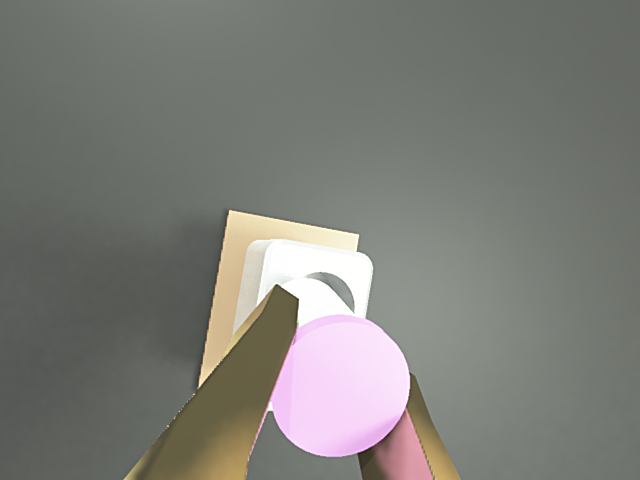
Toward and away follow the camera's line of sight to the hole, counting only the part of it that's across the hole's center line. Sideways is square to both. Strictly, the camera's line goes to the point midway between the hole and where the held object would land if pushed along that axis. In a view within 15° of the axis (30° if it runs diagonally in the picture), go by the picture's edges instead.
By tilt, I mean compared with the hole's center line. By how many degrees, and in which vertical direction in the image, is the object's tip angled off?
10° up
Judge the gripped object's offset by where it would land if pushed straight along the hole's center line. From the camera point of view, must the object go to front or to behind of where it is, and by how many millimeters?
To behind, 7.7 mm
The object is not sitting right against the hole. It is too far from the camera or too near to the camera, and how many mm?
Too near to the camera, by 7.7 mm.
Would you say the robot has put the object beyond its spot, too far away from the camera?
No
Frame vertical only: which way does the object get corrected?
Toward the top
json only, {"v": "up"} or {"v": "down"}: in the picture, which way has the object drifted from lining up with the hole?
{"v": "down"}
